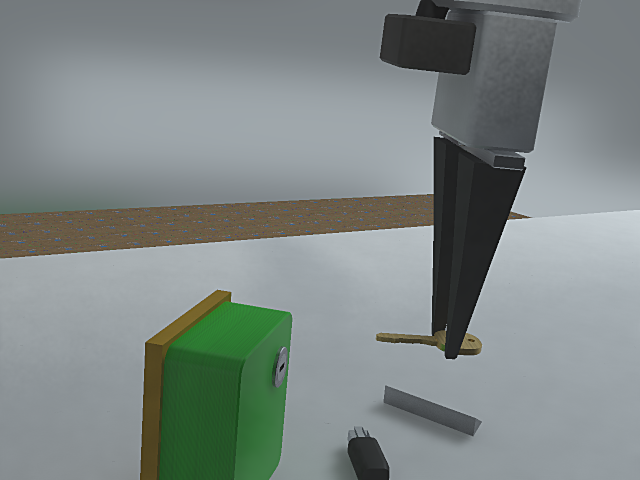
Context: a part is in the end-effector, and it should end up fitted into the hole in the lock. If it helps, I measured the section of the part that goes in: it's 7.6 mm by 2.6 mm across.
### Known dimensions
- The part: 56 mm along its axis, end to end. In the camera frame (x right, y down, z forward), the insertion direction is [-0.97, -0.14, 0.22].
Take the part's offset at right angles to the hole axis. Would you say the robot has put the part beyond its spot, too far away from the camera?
Yes
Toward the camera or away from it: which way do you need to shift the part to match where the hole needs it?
Toward
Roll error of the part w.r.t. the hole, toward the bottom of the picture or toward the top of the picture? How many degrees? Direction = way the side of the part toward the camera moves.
Can't tell exactly from this view: probably between 25° up and 7° down. A closer look or another angle would help.
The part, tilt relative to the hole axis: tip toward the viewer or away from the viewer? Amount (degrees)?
Toward, 20°
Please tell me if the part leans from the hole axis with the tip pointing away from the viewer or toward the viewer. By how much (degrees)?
Toward, 20°
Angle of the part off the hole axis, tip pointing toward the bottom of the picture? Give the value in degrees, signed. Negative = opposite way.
6
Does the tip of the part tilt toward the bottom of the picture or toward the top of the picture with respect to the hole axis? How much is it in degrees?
Down, 6°
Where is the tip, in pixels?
(376, 337)
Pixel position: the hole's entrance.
(281, 367)
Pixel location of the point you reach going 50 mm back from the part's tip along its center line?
(468, 343)
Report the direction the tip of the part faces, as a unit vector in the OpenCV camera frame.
[-0.99, -0.08, -0.15]
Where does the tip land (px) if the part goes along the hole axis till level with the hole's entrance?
(300, 324)
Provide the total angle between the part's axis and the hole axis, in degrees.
21°
